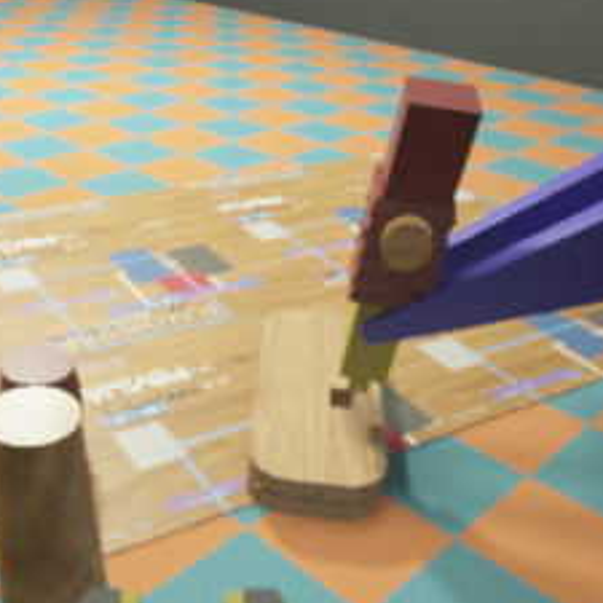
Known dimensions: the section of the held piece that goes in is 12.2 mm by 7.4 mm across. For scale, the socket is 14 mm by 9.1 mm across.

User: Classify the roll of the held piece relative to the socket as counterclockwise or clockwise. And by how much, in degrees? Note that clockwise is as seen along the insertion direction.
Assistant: Can't tell exactly from this view: somewhere between 24° clockwise and 11° counterclockwise. A closer look or another angle would help.
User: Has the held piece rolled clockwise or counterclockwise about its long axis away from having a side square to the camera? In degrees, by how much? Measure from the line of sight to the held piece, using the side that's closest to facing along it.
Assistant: Hard to tell from this view: somewhere between 18° clockwise and 17° counterclockwise. I'd look again from closer, or from another side.
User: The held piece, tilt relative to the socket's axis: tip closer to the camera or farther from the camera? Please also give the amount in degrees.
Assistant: Farther, 2°
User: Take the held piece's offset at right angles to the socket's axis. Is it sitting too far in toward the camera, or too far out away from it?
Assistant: Too far in toward the camera
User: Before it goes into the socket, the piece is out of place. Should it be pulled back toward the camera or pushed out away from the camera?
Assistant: Pushed out
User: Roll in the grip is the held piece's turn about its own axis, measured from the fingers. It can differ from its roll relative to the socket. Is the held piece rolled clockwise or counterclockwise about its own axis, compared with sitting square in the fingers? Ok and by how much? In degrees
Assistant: Can't tell exactly from this view: probably between 8° clockwise and 27° counterclockwise. I'd look again from closer, or from another side.
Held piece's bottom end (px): [356, 383]
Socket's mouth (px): [342, 398]
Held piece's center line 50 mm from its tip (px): [396, 250]
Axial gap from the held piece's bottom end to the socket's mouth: 12 mm
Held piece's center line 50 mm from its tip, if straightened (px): [387, 247]
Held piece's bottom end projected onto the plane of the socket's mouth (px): [350, 410]
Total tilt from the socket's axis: 4°
